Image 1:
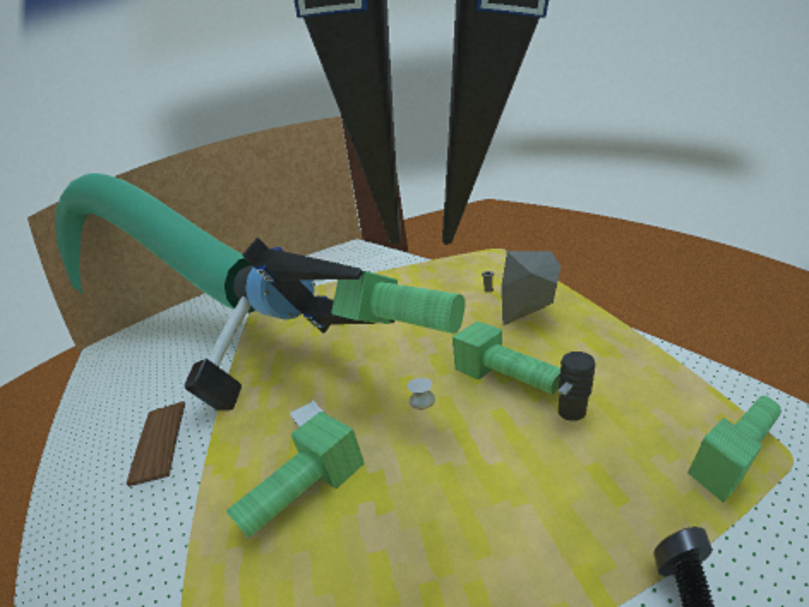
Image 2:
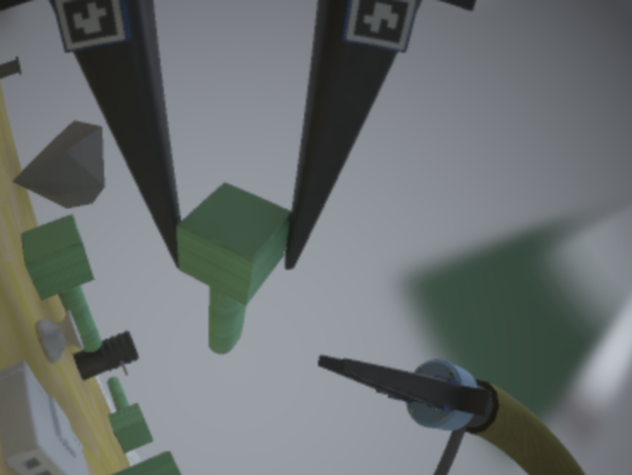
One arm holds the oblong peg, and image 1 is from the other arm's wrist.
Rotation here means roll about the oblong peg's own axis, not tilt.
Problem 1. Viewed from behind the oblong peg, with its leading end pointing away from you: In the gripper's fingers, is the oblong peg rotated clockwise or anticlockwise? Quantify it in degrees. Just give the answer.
31° clockwise
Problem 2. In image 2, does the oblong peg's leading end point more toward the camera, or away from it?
away
